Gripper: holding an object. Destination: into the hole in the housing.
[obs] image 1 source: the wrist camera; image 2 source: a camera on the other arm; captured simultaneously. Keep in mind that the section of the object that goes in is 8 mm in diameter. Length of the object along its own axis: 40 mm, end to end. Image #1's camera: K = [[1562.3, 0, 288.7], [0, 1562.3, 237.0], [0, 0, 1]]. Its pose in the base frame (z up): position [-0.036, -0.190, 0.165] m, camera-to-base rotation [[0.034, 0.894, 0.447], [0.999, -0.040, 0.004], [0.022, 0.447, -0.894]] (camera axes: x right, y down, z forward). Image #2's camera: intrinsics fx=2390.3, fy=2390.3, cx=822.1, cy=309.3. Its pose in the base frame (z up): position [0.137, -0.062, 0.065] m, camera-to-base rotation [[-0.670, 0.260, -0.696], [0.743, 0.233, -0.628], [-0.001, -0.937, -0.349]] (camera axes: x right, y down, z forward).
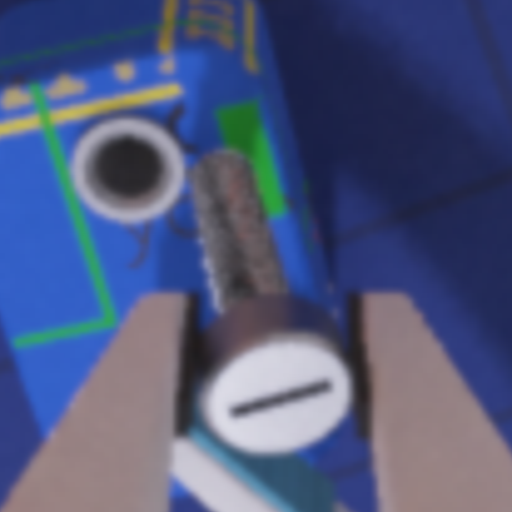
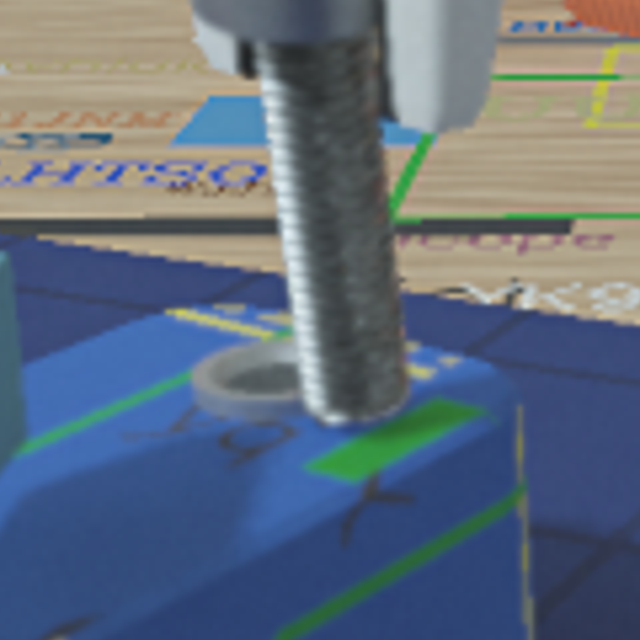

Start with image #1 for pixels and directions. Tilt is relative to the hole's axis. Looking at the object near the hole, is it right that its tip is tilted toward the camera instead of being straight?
Yes
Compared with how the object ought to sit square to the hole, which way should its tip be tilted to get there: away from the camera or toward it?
Away from the camera
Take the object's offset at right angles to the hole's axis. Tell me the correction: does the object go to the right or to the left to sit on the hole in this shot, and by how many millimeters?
To the left, 11 millimeters
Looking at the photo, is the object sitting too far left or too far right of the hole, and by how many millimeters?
Too far right, 11 mm
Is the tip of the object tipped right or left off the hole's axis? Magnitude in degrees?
10 degrees left
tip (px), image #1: (222, 177)
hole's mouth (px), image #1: (128, 171)
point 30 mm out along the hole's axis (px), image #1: (107, 293)
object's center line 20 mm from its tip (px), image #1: (248, 278)
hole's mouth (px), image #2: (279, 368)
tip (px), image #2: (358, 396)
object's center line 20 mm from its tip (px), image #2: (328, 159)
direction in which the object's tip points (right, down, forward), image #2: [0.00, 0.84, 0.55]
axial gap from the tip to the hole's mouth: 1 mm
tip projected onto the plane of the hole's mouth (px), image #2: (359, 408)
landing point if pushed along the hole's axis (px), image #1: (222, 173)
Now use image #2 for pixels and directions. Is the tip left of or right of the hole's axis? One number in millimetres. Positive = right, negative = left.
6
